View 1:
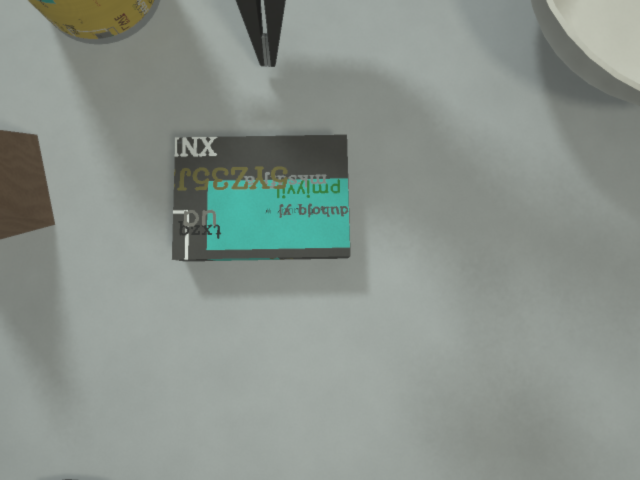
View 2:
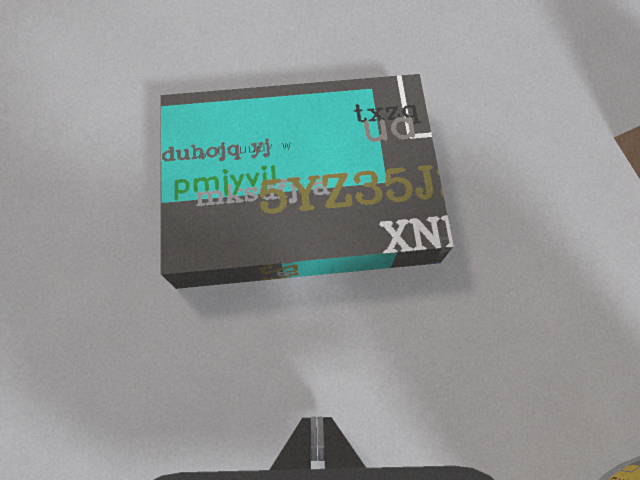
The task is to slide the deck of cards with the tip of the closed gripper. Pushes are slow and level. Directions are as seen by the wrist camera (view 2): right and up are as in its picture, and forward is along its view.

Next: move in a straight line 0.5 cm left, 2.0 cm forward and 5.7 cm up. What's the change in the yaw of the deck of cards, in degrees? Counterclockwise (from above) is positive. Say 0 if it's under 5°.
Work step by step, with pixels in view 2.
The push goes from (316, 422) to (302, 234).
In view 2, it goes mostly up.
The center of mass is at (300, 179).
The push's line passes through the center of mass.
Pushing up, through the center of mass, slides it with almost no turn.
Answer: 0

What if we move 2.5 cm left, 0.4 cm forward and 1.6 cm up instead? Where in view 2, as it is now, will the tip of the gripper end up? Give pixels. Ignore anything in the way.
(234, 368)

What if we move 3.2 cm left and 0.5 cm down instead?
(212, 438)
